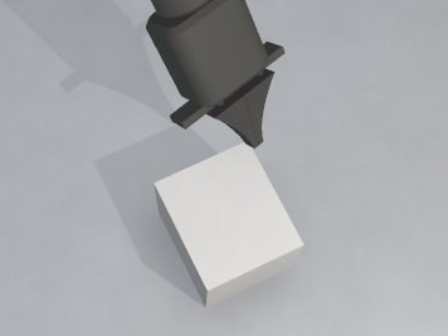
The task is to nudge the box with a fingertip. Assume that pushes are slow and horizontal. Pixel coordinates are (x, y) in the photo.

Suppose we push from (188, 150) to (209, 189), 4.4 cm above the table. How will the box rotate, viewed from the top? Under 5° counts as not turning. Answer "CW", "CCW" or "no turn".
no turn
